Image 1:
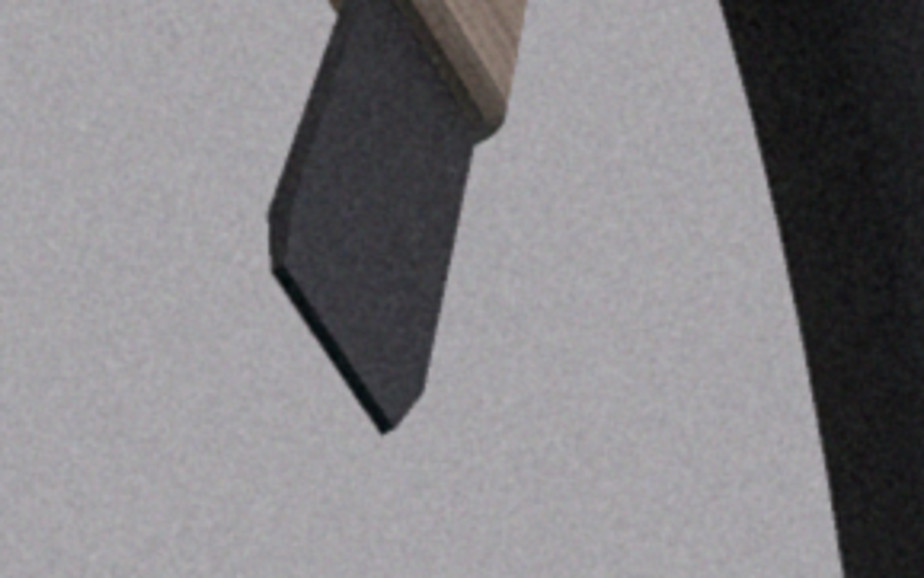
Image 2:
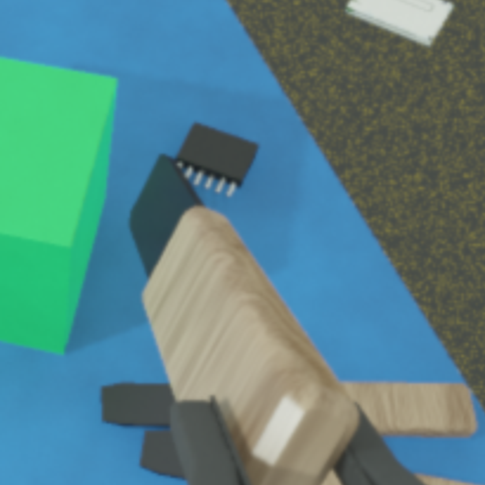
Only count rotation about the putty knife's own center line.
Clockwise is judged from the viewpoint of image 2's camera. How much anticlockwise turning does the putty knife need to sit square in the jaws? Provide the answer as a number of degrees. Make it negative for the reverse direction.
25
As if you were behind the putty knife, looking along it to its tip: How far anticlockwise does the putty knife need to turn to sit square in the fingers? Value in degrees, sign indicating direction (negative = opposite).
25
